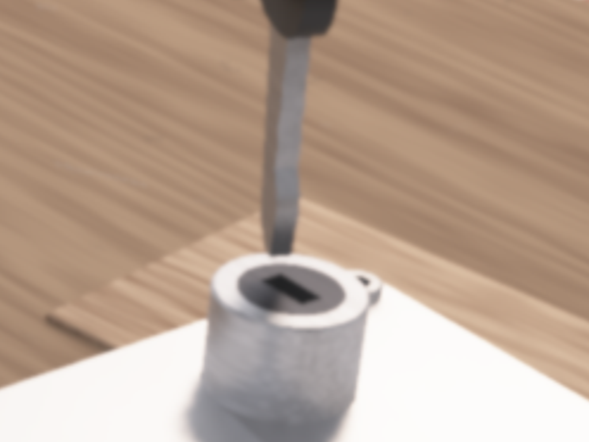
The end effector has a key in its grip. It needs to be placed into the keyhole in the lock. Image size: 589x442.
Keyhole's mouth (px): [291, 289]
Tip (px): [278, 253]
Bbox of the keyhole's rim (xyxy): [259, 273, 322, 305]
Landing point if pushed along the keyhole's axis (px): [275, 275]
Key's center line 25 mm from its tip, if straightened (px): [305, 42]

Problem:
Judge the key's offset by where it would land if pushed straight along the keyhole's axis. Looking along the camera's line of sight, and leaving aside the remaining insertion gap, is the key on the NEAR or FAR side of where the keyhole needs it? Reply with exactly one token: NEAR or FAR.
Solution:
FAR

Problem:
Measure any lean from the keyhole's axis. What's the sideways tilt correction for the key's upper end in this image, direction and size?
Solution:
Right, 4°

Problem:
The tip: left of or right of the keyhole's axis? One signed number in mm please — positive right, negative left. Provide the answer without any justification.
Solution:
-1.9

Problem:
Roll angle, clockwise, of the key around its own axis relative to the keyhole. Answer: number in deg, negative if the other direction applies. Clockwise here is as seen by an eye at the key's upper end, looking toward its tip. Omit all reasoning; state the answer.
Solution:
26
